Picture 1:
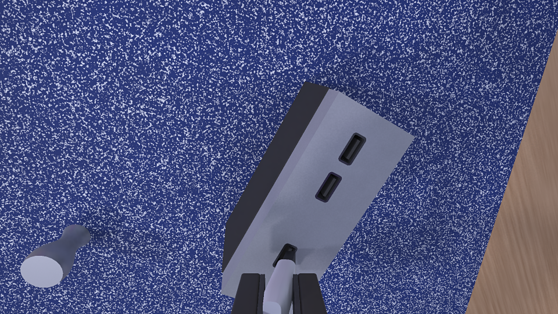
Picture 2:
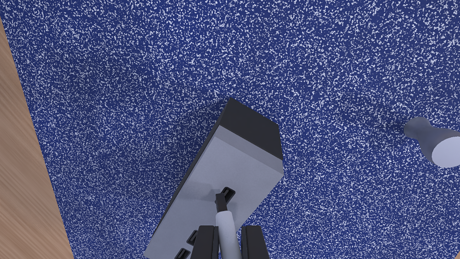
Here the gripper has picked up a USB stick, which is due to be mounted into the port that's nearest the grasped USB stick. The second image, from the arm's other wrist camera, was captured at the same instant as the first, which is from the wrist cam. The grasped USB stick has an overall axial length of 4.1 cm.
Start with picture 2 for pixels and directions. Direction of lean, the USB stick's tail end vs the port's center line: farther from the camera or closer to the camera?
Farther

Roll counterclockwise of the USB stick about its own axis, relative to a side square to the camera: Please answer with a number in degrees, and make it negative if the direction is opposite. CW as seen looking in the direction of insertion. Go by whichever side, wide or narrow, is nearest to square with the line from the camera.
-6

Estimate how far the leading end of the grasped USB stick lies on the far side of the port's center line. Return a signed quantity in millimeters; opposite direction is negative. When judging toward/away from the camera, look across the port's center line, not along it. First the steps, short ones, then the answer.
Picture 2: leading end at [219, 199], port at [224, 197]
Picture 1: leading end at [290, 263], port at [284, 256]
Let g be the gap along the axis, d the offset away from picture 2's camera, and s the offset to the right in picture 2
s ≈ -2.4 mm
In picture 2 it looks 2.0 mm out along the axis: 0.66 g + 0.75 d + 0.01 s = 2.0
In picture 1 it looks 3.3 mm out along the axis: 0.61 g - 0.73 d - 0.3 s = 3.3
Solving: g = 3.6 mm, d = -0.5 mm
So: -0.5

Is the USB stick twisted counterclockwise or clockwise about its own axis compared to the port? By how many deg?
29 degrees counterclockwise

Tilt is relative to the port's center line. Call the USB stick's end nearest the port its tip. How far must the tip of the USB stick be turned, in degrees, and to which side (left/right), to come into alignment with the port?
21 degrees, right

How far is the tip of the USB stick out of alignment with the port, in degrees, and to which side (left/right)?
21 degrees, left
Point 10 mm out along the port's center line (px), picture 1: [288, 270]
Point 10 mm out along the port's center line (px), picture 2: [222, 209]
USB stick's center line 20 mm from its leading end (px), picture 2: [226, 233]
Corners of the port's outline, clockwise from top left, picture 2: [226, 187], [234, 192], [223, 206], [215, 202]
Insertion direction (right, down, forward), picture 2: [0.13, -0.41, 0.90]
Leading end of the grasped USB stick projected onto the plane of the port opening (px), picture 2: [220, 195]
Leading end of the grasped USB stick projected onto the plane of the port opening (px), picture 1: [289, 258]

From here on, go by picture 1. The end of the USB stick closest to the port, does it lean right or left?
It leans right.

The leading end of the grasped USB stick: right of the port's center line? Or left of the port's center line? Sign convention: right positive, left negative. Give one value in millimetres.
2.1
